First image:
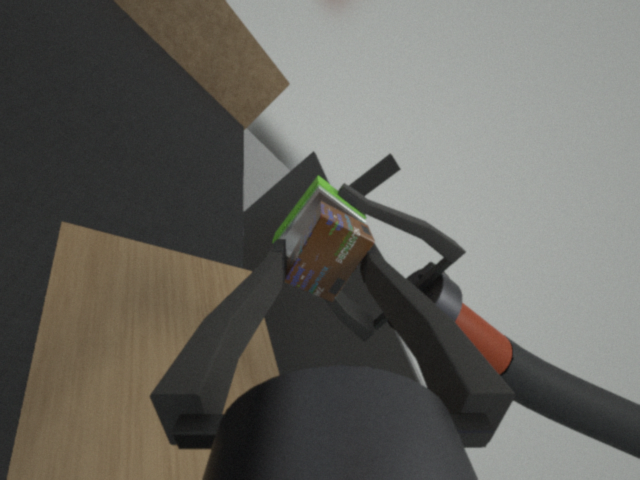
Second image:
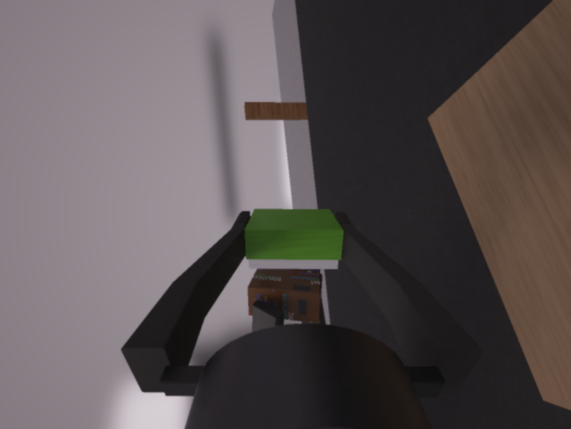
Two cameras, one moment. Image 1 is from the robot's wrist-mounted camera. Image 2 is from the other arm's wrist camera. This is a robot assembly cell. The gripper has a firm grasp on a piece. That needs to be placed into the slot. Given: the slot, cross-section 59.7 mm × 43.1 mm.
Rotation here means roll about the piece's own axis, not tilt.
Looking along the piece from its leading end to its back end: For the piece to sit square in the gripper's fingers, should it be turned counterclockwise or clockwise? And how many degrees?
Clockwise, 27°
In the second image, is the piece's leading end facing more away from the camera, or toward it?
Toward
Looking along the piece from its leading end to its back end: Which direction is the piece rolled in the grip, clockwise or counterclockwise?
Counterclockwise
